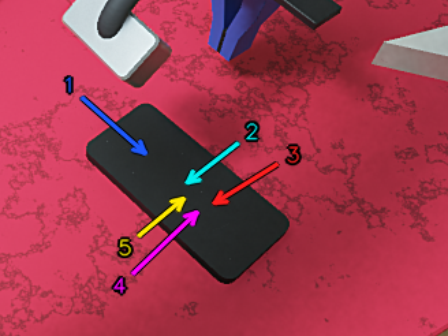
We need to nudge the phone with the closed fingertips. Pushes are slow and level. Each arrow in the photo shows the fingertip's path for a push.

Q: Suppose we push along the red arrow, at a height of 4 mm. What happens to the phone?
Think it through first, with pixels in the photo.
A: The push goes from [276, 164] to [214, 202].
In the photo, it goes mostly left.
The center of mass is at [183, 186].
The push's line passes below the center of mass.
Pushing left, below the center of mass, turns it clockwise.
Answer: It slides, and turns clockwise by about 20° (seen from above).
